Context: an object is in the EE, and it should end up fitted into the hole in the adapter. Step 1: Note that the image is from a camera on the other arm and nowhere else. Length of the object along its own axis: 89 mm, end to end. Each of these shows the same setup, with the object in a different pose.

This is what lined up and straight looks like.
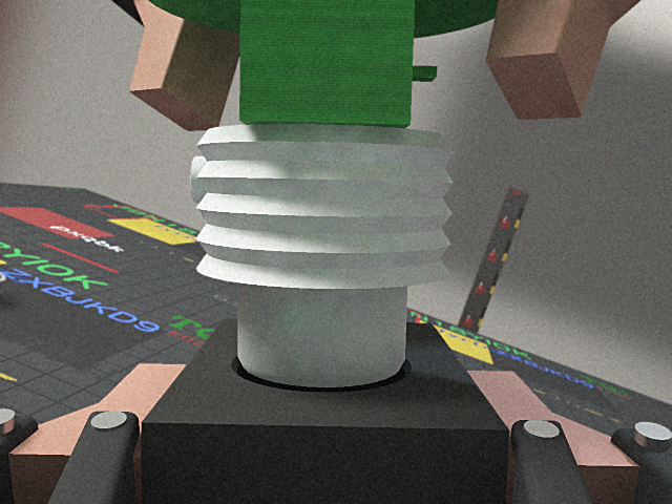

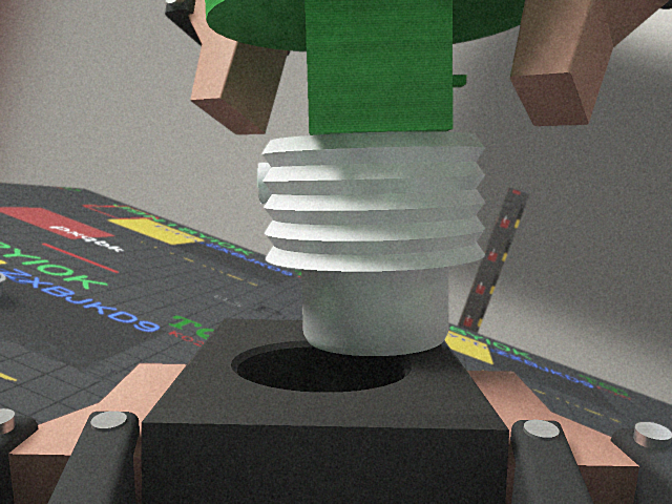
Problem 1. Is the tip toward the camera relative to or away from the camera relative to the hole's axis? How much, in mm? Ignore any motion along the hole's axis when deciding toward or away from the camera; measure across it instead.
16 mm away

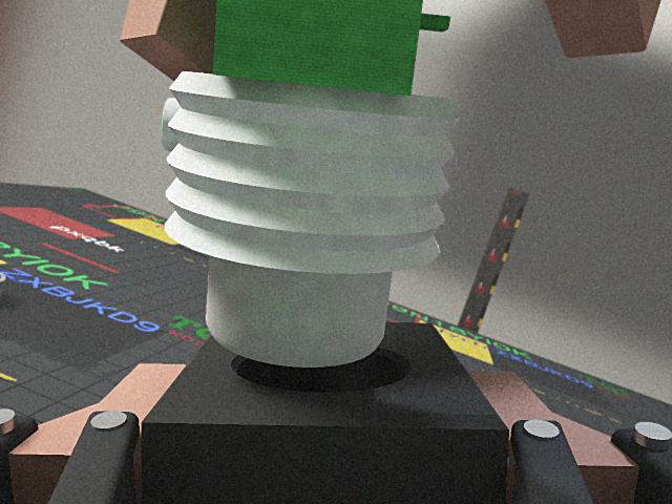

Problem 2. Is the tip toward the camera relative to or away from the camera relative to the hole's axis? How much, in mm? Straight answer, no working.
6 mm toward

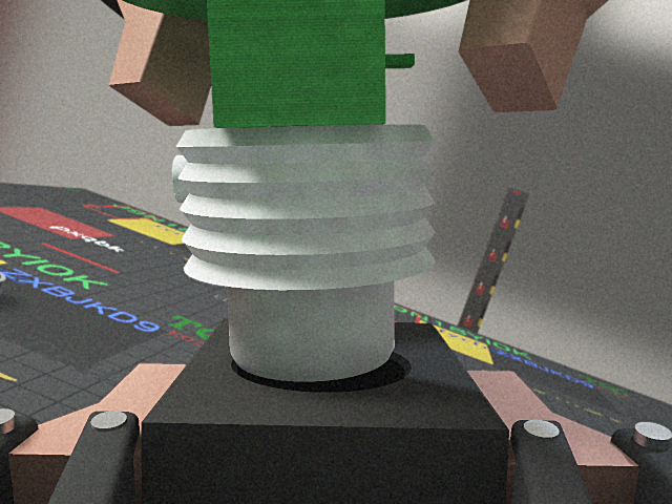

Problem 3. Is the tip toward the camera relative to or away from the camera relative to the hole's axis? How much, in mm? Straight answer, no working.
2 mm away

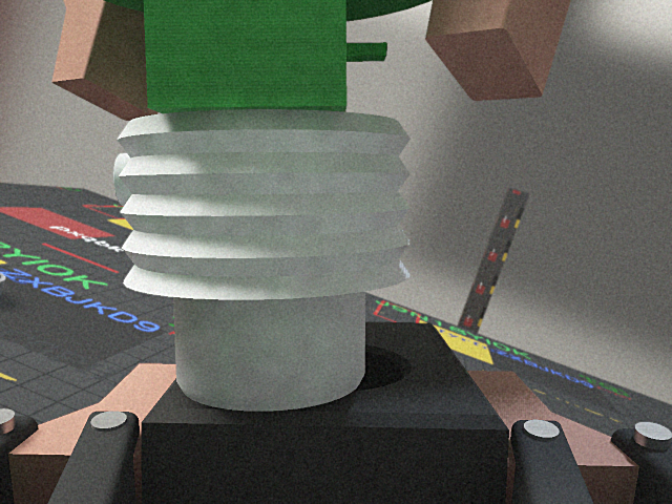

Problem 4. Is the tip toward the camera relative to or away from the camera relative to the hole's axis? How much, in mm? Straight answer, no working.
11 mm toward

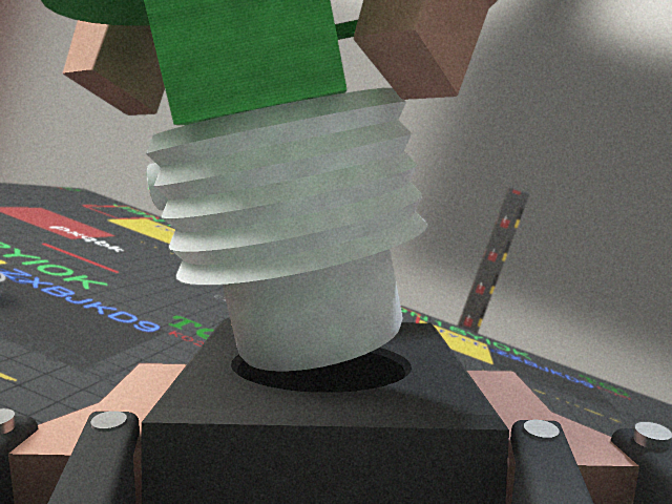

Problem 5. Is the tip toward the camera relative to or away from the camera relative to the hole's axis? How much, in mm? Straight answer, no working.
0 mm

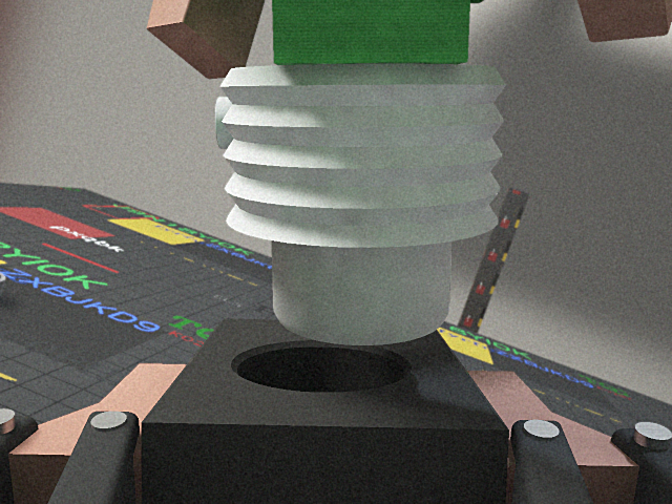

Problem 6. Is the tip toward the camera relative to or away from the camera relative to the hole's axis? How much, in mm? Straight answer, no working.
4 mm toward

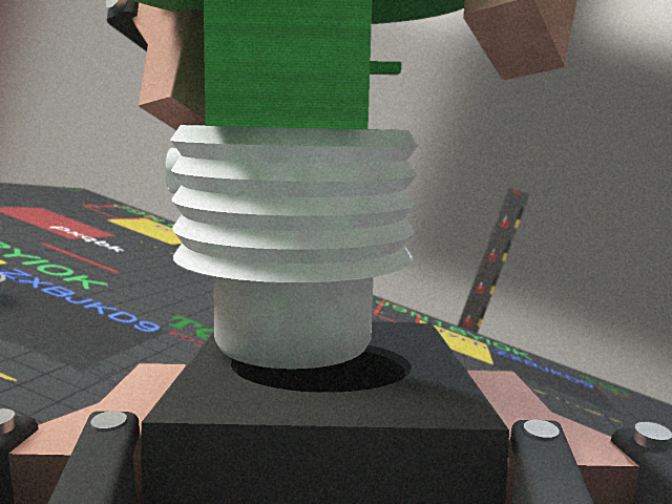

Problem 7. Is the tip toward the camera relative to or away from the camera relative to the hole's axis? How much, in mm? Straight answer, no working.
8 mm away
